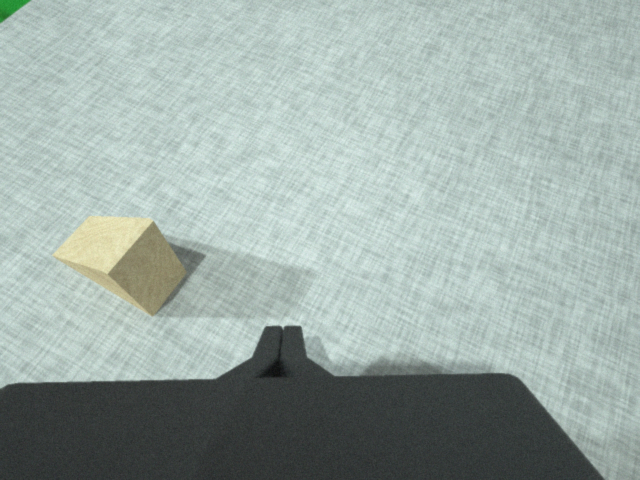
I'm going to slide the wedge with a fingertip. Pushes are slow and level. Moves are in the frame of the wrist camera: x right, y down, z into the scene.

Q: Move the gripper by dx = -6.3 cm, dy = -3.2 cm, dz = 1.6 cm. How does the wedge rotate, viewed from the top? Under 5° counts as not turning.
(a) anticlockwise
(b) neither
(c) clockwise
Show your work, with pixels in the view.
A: The push goes from (283, 344) to (122, 251).
In the view, it goes mostly left.
The center of mass is at (121, 258). Projected to the push's height, it's at (106, 242).
The push's line passes through the center of mass.
Pushing left, through the center of mass, slides it with almost no turn.
Answer: b
